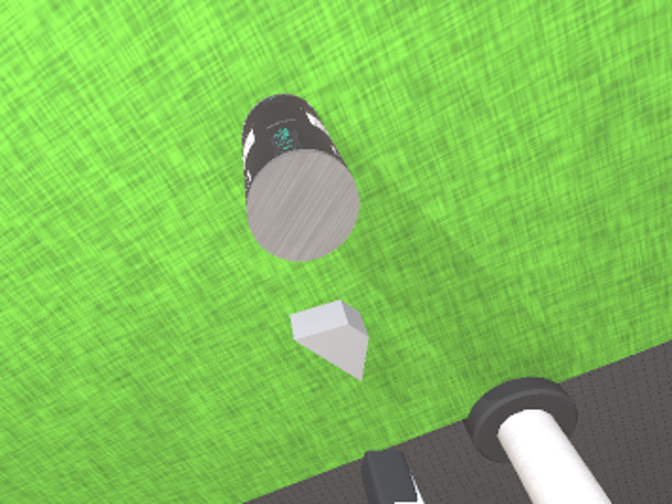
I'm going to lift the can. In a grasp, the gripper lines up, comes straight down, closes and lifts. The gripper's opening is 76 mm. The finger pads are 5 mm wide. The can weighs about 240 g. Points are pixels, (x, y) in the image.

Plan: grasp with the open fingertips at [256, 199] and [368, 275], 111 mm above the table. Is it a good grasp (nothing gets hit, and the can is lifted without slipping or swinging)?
No
